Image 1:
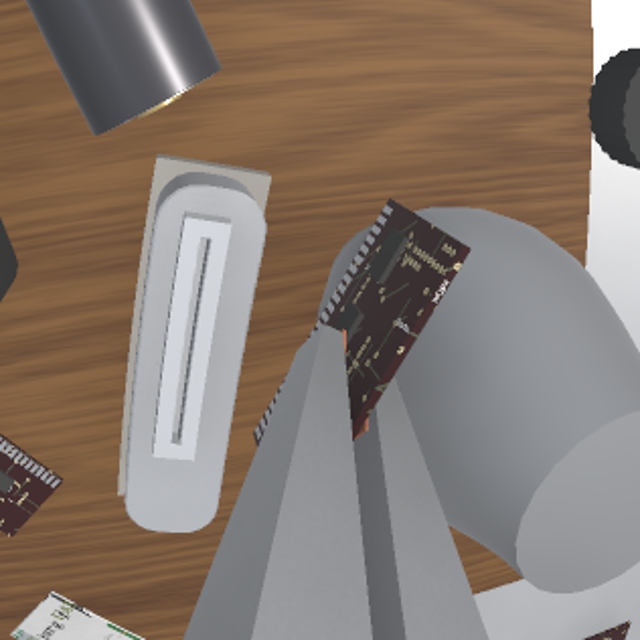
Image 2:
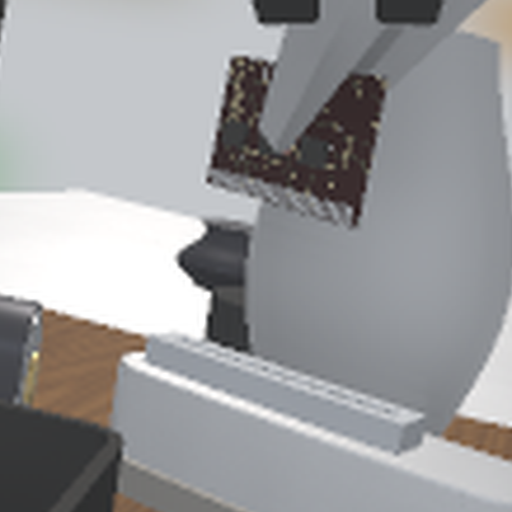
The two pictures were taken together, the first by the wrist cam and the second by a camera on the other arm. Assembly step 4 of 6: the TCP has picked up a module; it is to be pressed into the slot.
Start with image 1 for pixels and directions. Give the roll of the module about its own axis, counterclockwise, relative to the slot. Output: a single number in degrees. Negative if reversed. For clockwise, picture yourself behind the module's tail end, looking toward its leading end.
-18
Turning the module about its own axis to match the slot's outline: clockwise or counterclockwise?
counterclockwise
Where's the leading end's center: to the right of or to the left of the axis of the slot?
right
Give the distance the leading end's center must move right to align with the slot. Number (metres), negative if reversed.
-0.0276
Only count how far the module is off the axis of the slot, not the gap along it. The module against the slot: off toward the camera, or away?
toward the camera
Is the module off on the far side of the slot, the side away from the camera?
No
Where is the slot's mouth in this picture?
(187, 348)
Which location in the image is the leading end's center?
(321, 322)
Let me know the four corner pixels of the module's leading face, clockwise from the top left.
(387, 200), (394, 204), (261, 433), (254, 430)
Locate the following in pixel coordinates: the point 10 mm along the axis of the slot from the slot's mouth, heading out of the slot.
(189, 367)
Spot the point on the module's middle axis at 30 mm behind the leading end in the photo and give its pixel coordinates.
(370, 400)
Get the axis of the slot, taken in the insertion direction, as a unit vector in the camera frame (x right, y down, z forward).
[-0.30, -0.35, 0.89]
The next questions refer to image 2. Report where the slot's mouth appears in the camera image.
(280, 374)
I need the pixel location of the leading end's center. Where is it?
(276, 204)
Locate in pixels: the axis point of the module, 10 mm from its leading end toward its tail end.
(285, 159)
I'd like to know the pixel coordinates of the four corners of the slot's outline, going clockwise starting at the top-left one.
(176, 339), (182, 338), (397, 412), (392, 414)
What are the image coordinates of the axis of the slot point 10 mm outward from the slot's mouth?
(290, 325)
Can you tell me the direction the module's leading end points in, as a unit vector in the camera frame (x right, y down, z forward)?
[-0.20, 0.98, 0.08]
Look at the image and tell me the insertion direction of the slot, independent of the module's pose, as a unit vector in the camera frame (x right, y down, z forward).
[-0.19, 0.98, 0.09]
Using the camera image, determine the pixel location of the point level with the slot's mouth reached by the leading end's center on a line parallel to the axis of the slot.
(251, 336)
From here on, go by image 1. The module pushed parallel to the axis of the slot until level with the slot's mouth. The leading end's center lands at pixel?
(291, 272)
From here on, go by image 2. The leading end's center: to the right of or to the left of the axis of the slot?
left
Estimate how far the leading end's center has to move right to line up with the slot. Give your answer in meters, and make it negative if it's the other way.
0.0076
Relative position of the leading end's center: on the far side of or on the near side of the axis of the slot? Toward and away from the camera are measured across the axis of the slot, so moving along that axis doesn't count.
far side
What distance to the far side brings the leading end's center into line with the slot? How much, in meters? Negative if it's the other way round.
-0.0285
